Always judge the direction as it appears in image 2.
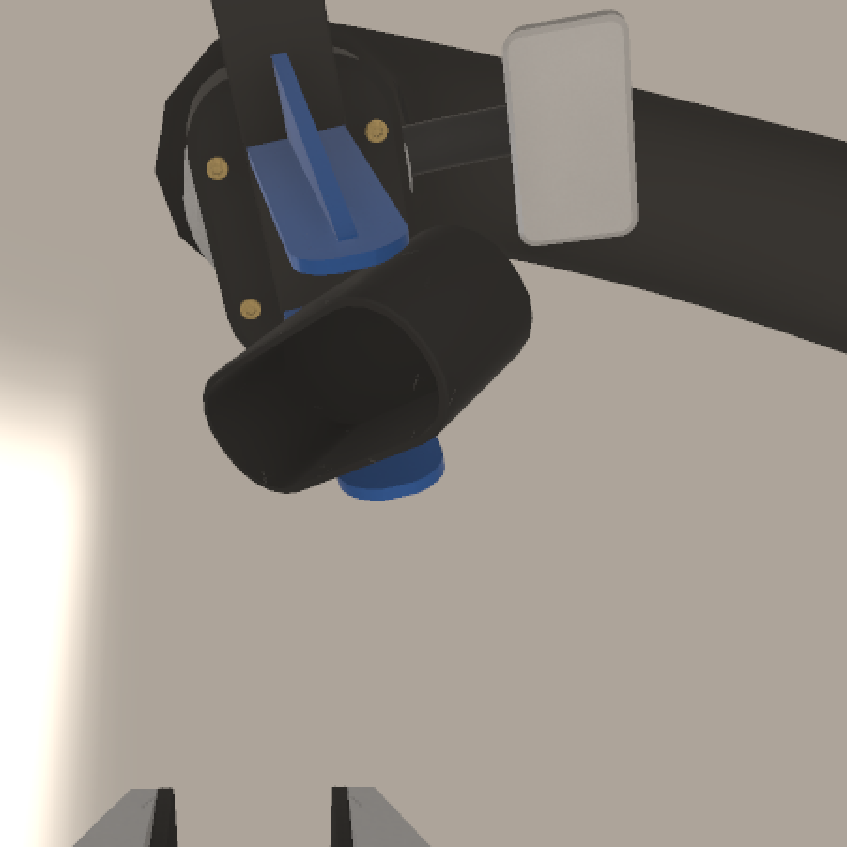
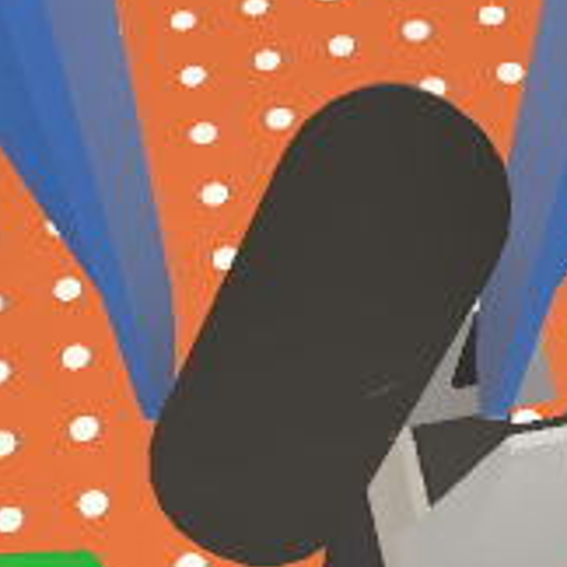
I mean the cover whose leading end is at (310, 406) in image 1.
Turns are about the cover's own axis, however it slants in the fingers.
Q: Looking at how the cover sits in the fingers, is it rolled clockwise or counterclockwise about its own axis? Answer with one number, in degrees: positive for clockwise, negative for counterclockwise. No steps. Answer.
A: +27
